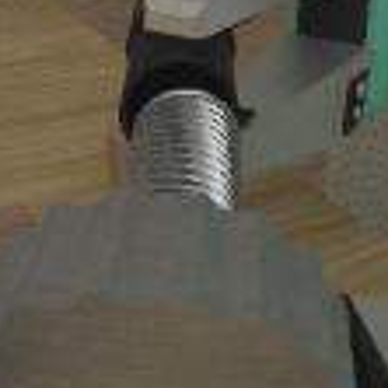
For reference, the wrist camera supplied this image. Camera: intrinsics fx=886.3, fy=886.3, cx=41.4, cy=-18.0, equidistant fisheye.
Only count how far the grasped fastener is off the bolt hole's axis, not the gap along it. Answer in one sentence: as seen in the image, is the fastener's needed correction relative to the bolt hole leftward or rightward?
Its needed correction is leftward.

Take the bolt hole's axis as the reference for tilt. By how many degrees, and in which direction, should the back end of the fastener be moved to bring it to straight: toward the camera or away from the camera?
4°, toward the camera

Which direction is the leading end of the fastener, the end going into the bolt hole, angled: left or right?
right

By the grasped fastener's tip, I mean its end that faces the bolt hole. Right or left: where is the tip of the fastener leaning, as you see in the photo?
right
